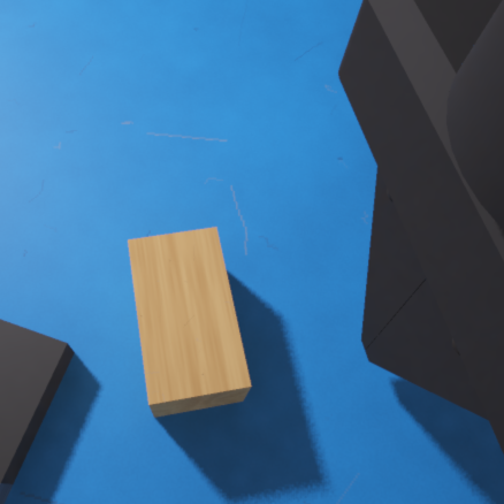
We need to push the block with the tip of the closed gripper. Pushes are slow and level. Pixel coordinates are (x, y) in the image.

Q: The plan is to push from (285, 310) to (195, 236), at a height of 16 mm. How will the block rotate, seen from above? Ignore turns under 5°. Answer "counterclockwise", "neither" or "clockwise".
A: counterclockwise
